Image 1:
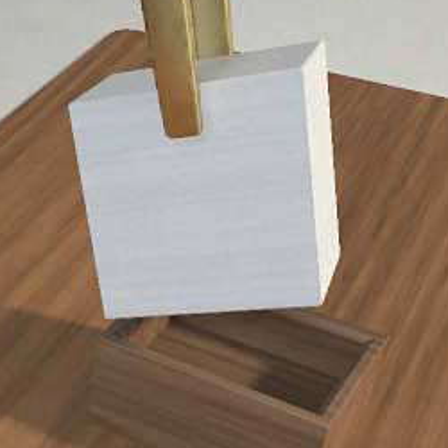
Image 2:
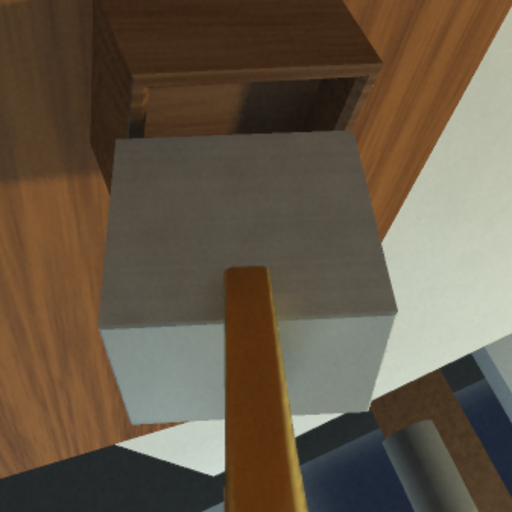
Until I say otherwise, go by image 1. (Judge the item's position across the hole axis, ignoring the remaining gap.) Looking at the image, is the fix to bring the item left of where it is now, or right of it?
The fix is to bring it right.
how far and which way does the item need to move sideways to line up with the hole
7.8 mm right
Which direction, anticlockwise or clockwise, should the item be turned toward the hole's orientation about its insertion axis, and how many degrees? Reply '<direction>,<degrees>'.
clockwise,13
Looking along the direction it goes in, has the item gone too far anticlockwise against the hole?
Yes
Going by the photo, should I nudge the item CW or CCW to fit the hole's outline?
Nudge it 13° CW.
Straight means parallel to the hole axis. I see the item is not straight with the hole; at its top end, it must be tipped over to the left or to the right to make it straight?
It must be tipped to the right.
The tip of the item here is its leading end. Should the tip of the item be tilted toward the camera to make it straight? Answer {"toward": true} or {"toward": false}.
{"toward": false}
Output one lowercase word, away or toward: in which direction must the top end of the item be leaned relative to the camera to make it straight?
toward
